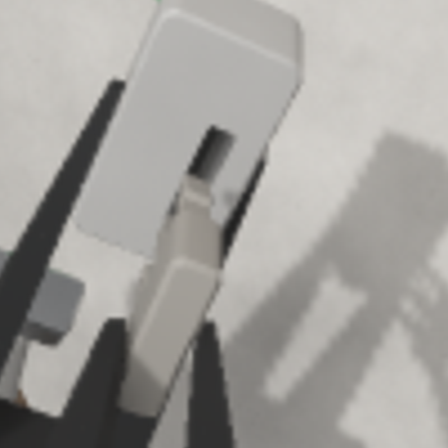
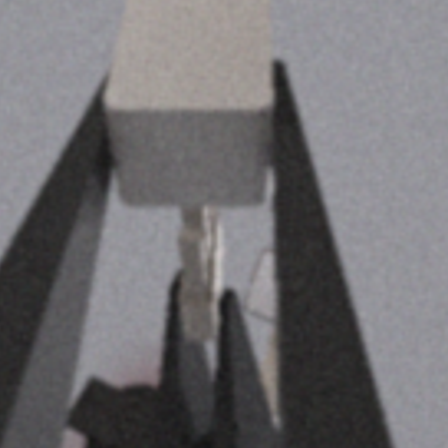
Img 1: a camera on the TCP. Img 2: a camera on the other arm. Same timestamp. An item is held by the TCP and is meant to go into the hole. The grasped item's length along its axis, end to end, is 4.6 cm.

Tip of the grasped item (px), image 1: (175, 228)
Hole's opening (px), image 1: (198, 179)
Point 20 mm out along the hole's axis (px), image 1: (192, 228)
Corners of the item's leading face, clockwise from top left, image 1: (184, 173), (211, 184), (167, 281), (140, 271)
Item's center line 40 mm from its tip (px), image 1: (166, 324)
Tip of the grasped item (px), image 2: (192, 197)
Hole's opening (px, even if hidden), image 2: (175, 130)
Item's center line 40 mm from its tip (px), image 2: (203, 280)
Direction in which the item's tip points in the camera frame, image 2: [-0.02, -0.70, -0.71]
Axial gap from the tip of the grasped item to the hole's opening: 21 mm
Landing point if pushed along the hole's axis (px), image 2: (188, 133)
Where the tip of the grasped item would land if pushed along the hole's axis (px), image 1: (183, 177)

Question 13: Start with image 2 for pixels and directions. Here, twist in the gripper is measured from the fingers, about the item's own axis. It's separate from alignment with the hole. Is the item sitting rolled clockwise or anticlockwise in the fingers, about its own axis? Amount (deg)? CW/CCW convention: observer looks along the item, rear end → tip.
Clockwise, 23 deg

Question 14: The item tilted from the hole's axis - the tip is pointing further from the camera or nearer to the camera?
Nearer

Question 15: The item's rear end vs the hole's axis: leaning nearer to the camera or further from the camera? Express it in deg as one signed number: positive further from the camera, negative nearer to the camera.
9
